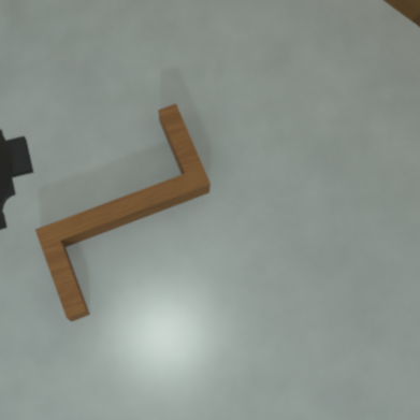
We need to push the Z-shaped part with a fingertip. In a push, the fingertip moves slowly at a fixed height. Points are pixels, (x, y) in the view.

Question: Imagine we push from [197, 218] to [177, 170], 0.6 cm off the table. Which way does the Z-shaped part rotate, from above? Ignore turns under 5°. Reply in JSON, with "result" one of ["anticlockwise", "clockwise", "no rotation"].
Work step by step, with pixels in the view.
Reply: In the view, it goes mostly up.
The center of mass is at [124, 210].
The push's line passes right of the center of mass.
Pushing up, right of the center of mass, turns it counterclockwise.
Answer: {"result": "anticlockwise"}
